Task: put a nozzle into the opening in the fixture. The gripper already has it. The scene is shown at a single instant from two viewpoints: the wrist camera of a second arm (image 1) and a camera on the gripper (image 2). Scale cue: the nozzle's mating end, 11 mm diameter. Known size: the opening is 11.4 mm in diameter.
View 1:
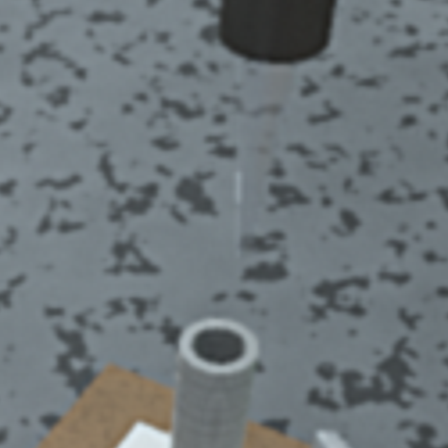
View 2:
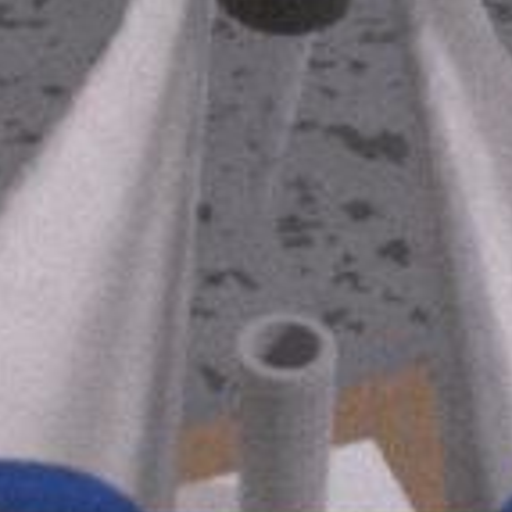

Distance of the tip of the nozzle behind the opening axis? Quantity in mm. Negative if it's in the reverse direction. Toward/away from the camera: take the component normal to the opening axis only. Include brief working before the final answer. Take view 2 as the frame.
View 2: tip at (259, 211), opening at (286, 345)
View 1: tip at (242, 254), opening at (218, 345)
Let g be the gap along the axis, d the offset away from view 2's camera, and s the offset to the right in view 2
s ≈ -4.4 mm
In view 2 it looks 20.5 mm out along the axis: 0.73 g + 0.69 d + 0.01 s = 20.5
In view 1 it looks 17.0 mm out along the axis: 0.75 g - 0.5 d + 0.44 s = 17.0
Solving: g = 26.4 mm, d = 1.8 mm
=> 1.8
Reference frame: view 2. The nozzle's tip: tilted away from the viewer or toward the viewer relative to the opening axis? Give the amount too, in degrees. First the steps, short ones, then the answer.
Tip at (259, 211)
30 mm back along its center line: (276, 55)
If it were straight, that would be at (260, 43)
The difference has a component of 10.8 px toward the viewer
At about 3.71 px/mm, that's 10.8 / 3.71 = 2.9 mm
Its rear end leans asin(2.9 / 30) = 6° that way, so its tip points away from the viewer
=> 6° away
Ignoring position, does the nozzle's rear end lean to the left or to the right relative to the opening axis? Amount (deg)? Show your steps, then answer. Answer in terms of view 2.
Tip at (259, 211)
30 mm back along its center line: (276, 55)
If it were straight, that would be at (260, 43)
The difference has a component of 16.5 px to the right
At about 7.13 px/mm, that's 16.5 / 7.13 = 2.3 mm
Its rear end leans asin(2.3 / 30) = 4° that way, so its tip points to the left
=> 4° right
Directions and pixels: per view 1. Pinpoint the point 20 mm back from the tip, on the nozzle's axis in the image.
(256, 154)
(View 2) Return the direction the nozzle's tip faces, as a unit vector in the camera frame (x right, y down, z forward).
[-0.08, 0.85, 0.52]
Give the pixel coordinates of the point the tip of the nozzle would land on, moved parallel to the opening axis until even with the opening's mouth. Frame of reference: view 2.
(259, 338)
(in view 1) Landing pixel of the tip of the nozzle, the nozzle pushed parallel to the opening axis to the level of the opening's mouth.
(228, 360)
